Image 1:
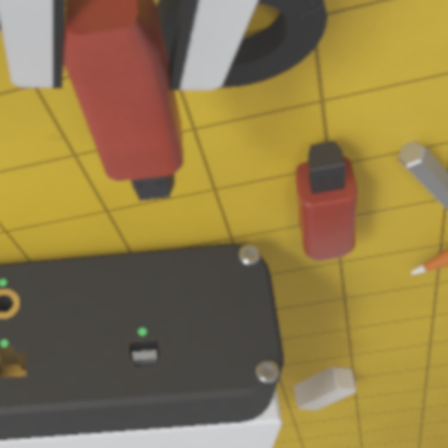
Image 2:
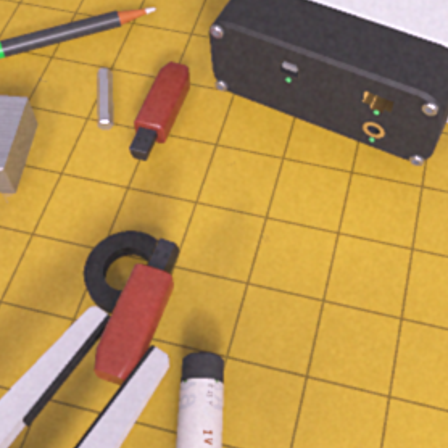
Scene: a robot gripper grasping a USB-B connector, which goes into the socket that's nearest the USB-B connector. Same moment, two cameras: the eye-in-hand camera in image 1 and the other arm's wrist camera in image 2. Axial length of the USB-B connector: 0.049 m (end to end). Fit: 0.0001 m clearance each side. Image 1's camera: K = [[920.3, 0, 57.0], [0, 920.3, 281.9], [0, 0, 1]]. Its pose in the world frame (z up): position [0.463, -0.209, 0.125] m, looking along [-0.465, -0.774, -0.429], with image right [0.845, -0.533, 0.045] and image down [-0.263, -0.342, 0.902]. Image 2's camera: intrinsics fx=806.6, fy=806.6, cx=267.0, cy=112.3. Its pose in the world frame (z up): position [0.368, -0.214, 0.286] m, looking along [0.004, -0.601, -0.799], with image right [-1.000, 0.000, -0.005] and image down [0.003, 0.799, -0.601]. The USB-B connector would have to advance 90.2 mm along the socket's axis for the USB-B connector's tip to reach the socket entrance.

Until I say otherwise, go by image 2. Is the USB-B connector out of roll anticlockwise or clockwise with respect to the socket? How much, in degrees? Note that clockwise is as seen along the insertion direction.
3° clockwise

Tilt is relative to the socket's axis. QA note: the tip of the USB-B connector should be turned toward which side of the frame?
Right

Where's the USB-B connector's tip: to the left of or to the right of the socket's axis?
left
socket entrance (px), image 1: [144, 354]
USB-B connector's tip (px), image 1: [154, 183]
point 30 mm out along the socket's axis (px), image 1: [141, 311]
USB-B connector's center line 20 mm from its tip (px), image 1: [135, 121]
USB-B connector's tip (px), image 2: [168, 244]
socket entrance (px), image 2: [288, 69]
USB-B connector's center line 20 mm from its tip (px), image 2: [145, 296]
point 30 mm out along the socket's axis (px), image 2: [256, 122]
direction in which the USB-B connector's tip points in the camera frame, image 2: [0.31, -0.77, 0.56]
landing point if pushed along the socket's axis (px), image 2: [280, 65]
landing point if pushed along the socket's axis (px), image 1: [158, 354]
